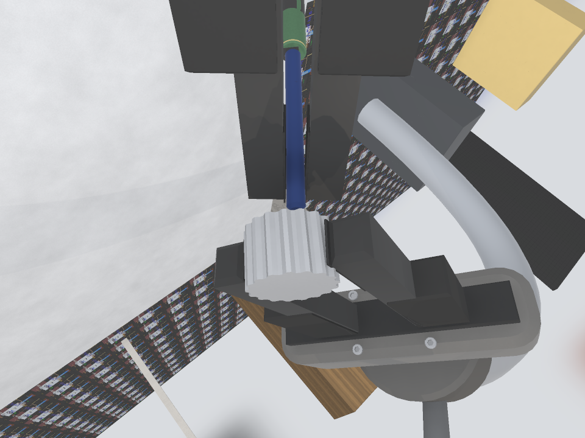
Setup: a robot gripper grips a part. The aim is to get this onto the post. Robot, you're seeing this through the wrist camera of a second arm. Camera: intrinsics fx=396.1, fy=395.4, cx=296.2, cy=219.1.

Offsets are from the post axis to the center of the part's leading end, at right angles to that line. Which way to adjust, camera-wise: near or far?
Far.
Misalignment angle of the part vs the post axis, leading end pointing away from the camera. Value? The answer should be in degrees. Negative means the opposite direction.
+1
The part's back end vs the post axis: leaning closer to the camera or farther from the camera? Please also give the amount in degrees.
closer, 1°
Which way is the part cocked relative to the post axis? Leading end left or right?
left
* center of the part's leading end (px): (288, 229)
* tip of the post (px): (296, 209)
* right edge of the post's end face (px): (302, 209)
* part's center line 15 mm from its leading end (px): (292, 279)
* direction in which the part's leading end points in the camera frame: [-0.08, -0.89, 0.46]
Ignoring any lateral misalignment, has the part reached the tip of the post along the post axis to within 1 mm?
no
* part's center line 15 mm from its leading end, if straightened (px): (288, 280)
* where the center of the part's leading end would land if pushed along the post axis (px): (287, 204)
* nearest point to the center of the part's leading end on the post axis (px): (296, 234)
